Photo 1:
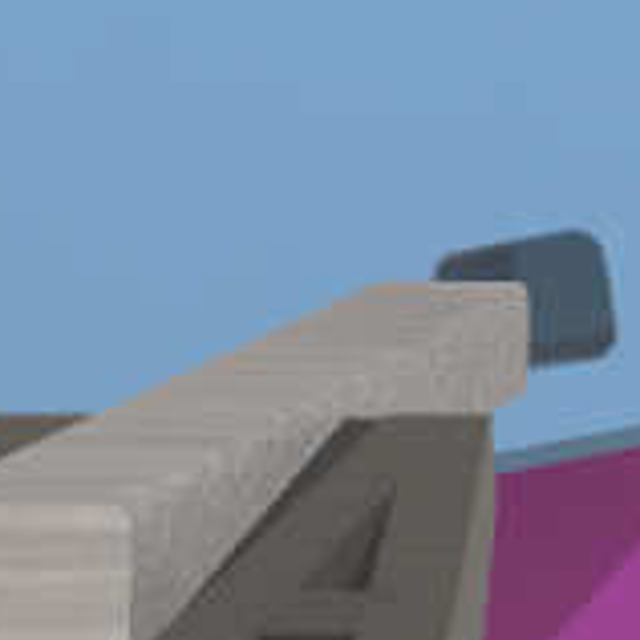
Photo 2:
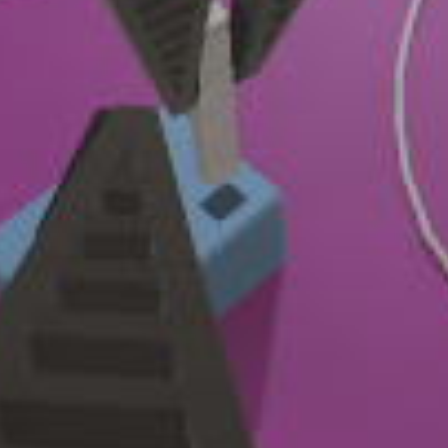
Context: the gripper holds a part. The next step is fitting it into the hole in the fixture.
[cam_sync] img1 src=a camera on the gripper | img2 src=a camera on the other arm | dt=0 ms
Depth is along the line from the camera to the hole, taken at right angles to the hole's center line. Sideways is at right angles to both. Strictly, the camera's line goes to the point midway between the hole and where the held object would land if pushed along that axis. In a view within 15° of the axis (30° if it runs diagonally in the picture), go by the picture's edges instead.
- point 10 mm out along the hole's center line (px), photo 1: [476, 328]
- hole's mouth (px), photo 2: [223, 201]

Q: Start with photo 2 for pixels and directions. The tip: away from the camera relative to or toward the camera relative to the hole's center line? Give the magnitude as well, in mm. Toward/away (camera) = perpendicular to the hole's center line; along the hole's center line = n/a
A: toward, 0.4 mm
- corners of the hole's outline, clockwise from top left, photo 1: [425, 261], [596, 228], [617, 355], [446, 389]

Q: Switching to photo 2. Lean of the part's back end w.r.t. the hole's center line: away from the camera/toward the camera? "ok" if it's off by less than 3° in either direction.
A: ok

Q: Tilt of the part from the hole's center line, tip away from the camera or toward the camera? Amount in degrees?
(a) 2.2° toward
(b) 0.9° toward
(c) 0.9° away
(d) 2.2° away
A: d

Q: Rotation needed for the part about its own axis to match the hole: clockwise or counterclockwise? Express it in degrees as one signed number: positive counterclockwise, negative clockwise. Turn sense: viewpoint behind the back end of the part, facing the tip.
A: 10.9

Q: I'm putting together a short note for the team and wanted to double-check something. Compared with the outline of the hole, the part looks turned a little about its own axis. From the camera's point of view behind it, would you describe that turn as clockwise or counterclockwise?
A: Clockwise
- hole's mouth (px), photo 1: [521, 308]
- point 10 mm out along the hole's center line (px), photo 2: [220, 178]

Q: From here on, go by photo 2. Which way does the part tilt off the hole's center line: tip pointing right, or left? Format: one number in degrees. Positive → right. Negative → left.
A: -0.7

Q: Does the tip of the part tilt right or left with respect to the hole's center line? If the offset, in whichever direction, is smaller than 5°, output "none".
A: none
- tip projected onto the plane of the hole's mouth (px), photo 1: [509, 310]
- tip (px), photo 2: [217, 171]
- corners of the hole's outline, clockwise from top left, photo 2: [197, 205], [227, 181], [249, 198], [219, 222]
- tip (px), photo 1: [446, 339]
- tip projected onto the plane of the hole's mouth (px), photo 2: [221, 203]
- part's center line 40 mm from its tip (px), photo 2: [207, 65]

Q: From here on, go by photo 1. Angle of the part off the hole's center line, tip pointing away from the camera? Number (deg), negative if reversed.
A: -1.3
